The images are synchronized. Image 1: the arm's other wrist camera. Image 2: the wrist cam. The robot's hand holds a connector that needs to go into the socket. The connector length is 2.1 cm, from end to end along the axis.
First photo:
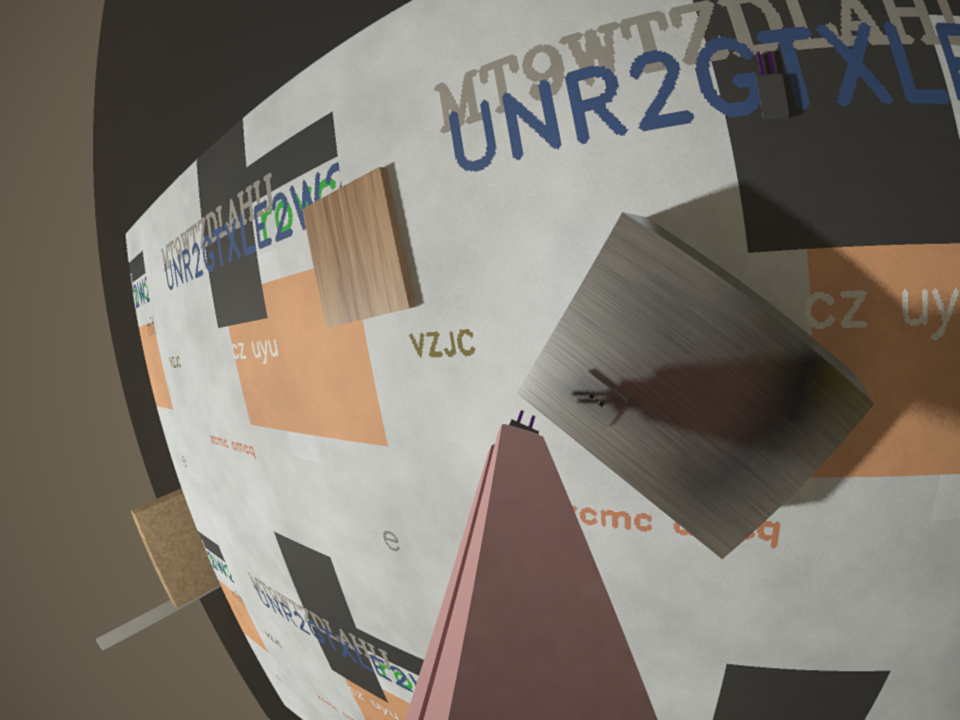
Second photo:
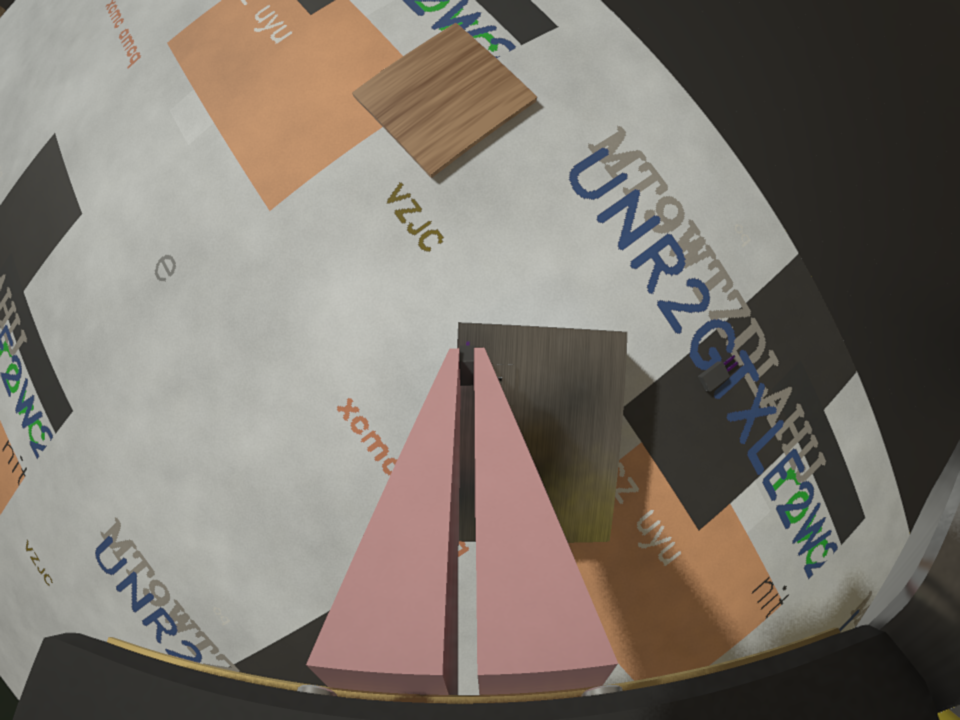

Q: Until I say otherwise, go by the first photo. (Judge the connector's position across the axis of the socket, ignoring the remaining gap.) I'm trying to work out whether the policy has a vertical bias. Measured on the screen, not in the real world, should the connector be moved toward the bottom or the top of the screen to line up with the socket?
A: Top
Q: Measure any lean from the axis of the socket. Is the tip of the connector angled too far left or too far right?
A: Too far left
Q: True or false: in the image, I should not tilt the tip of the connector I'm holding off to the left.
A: True
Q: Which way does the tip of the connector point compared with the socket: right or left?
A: Left
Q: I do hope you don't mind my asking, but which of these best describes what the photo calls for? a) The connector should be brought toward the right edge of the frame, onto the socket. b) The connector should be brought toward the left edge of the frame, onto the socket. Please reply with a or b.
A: a
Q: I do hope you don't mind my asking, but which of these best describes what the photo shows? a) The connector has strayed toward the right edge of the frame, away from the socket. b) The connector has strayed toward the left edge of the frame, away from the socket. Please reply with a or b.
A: b
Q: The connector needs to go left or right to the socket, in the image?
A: Right
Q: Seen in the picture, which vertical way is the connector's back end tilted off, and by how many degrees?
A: Down, 10°
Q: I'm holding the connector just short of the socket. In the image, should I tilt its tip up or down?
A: Down
